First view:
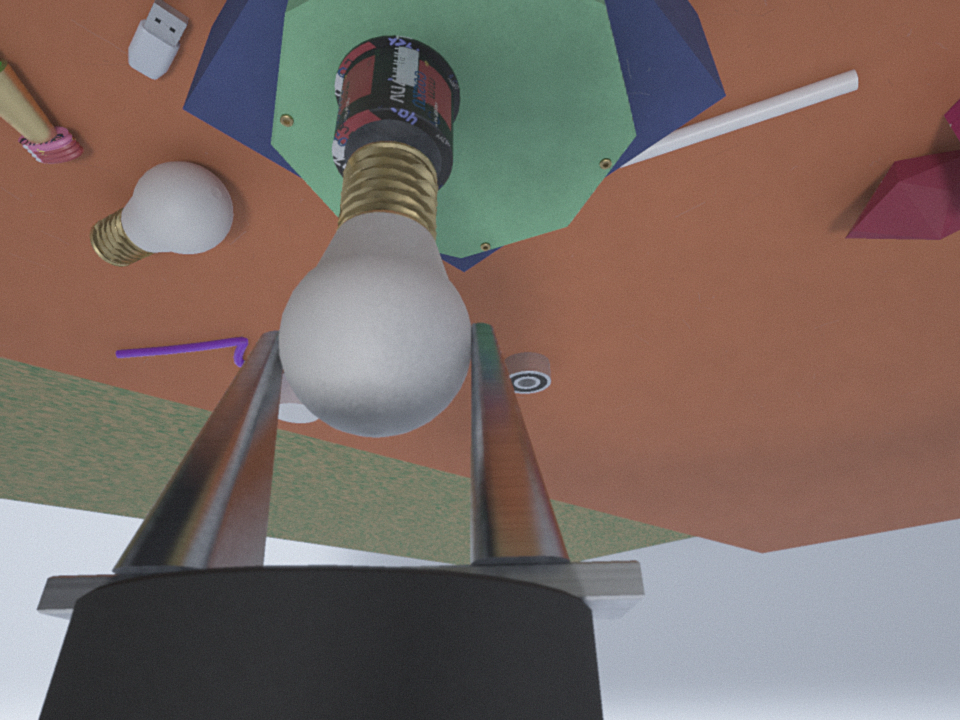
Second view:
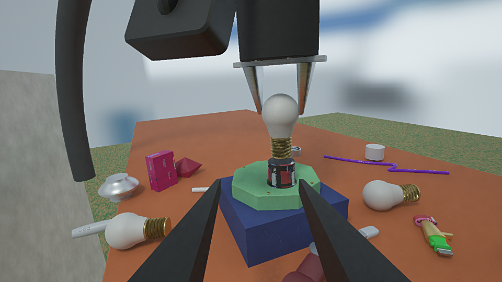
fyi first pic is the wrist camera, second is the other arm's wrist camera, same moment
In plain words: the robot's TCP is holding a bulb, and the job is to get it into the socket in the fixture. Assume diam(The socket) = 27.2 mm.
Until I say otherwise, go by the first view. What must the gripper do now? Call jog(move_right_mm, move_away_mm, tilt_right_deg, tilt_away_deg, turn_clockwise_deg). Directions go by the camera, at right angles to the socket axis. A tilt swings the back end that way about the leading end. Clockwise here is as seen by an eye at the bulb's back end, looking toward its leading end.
jog(0.0, 0.0, 0, 0, 0)

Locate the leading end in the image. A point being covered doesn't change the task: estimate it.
(391, 176)

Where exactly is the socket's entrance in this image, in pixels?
(393, 160)

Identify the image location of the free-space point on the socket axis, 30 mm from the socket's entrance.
(386, 242)

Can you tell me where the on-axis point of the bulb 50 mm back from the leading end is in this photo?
(379, 328)

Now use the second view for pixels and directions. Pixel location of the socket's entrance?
(281, 160)

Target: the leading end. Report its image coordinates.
(281, 156)

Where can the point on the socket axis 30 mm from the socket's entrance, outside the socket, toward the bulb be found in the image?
(280, 137)

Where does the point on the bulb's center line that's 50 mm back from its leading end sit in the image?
(280, 115)

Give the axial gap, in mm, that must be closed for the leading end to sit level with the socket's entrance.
6 mm

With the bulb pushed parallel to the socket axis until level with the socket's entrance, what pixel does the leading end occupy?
(281, 160)

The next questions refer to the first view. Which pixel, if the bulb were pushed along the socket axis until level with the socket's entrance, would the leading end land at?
(393, 160)
